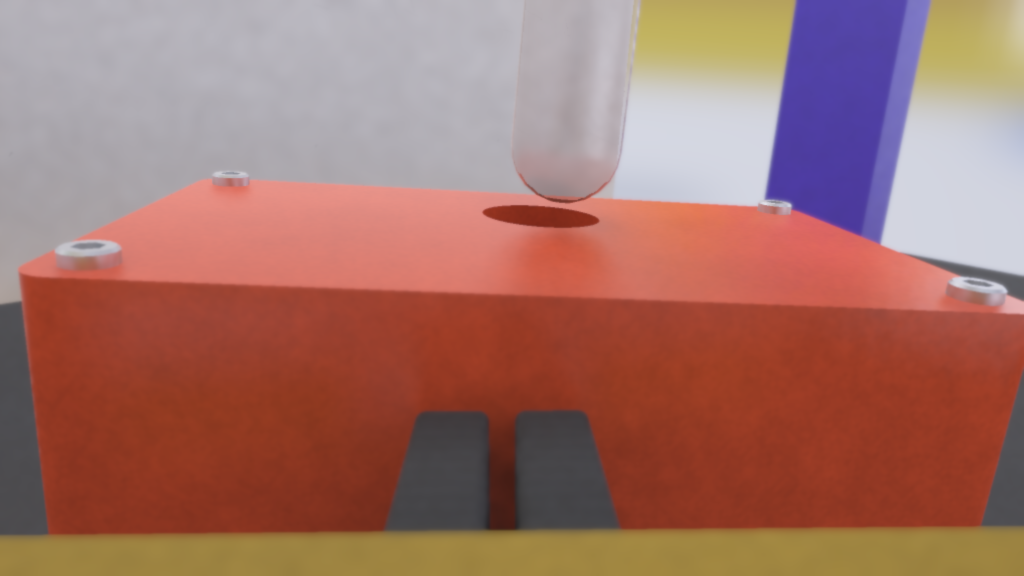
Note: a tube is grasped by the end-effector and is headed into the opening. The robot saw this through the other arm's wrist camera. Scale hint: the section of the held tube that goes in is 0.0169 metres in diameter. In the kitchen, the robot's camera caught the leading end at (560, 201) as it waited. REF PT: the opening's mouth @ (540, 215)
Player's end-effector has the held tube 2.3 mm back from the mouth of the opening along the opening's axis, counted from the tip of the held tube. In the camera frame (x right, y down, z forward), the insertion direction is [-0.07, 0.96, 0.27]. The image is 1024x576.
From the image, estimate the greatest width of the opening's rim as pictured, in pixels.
117
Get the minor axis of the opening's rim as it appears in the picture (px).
21
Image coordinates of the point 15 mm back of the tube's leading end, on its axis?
(571, 102)
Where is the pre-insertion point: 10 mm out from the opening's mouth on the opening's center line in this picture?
(545, 150)
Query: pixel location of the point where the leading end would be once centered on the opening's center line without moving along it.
(541, 201)
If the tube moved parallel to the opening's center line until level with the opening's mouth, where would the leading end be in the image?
(559, 216)
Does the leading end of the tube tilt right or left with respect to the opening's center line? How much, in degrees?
1° left
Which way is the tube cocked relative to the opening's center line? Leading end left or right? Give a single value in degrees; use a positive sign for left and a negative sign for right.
1
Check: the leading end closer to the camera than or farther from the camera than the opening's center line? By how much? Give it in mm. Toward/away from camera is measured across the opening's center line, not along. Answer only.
0.6 mm farther
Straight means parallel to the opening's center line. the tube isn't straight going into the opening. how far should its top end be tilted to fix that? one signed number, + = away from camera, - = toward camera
-4°
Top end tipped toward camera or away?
away
